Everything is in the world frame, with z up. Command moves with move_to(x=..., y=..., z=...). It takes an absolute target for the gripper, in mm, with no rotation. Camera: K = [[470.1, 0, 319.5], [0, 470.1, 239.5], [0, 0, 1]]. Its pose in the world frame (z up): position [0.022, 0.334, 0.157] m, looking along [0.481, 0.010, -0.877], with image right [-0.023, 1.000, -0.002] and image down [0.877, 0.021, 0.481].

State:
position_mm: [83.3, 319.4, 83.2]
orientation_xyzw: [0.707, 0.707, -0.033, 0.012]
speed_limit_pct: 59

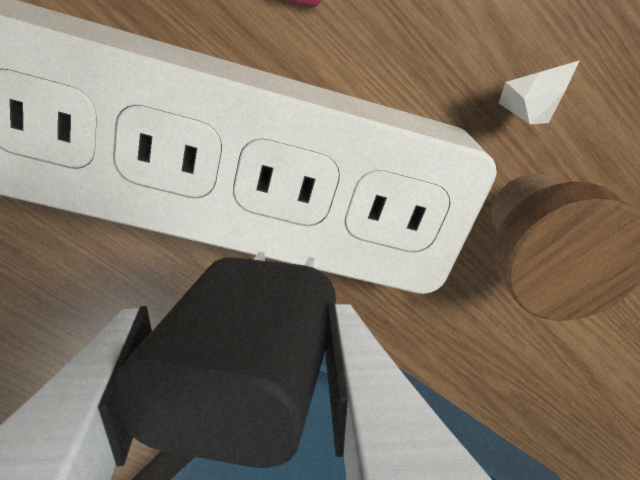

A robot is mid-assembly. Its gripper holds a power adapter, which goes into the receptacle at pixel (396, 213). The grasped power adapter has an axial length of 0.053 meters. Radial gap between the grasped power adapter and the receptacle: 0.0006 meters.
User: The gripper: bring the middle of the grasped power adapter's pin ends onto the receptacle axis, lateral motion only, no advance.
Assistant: move_to(x=82.0, y=351.3, z=83.2)
